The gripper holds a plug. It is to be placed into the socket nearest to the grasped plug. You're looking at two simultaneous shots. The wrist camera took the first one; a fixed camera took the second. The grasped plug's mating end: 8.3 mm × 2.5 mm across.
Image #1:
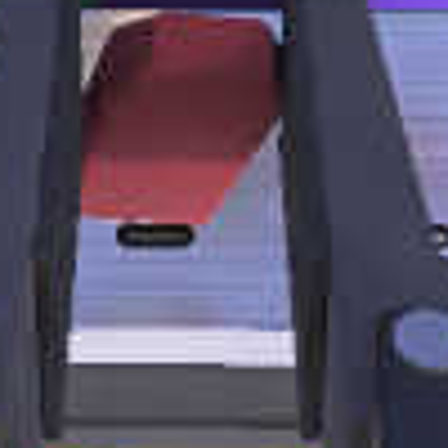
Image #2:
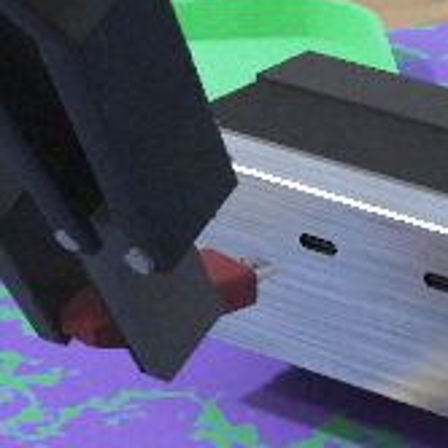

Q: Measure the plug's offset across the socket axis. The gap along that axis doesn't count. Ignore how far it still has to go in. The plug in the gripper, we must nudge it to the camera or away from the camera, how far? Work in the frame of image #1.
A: Away from the camera, 3.7 mm.

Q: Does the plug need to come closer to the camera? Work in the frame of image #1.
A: No.

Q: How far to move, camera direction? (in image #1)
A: 3.7 mm away from the camera.

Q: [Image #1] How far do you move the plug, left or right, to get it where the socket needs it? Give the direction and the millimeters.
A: 3.4 mm right

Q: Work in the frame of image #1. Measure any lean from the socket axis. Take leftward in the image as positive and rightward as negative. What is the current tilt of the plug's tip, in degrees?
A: 12°

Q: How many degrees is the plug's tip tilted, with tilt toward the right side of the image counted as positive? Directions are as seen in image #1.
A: -12°
